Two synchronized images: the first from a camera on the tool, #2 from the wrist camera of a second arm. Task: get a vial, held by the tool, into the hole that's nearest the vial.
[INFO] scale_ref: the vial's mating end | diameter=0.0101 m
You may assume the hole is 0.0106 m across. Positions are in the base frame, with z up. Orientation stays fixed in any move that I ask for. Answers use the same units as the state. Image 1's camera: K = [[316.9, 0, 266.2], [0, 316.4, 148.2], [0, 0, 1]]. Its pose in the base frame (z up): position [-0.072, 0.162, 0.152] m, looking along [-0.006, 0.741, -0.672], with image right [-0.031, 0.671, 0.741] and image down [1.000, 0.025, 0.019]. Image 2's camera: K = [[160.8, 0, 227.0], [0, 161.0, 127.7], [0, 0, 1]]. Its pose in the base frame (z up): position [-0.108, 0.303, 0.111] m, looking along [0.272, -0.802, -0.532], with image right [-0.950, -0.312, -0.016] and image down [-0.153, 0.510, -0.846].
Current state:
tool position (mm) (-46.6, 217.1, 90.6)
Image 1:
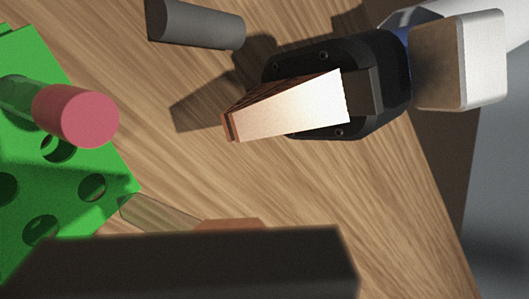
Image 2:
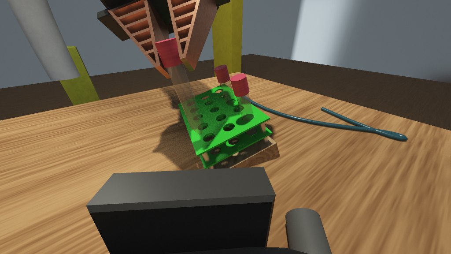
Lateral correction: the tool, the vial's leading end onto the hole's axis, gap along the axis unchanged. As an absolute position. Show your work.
Now at (-46.6, 217.1, 90.6)
Move by (-2.1, -4.8, 1.4)
x: -46.6 - 2.1 = -48.7
y: 217.1 - 4.8 = 212.3
z: 90.6 + 1.4 = 92.0
Answer: (-48.7, 212.3, 92.0)

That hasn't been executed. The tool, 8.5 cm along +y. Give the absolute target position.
(-46.6, 302.1, 90.6)
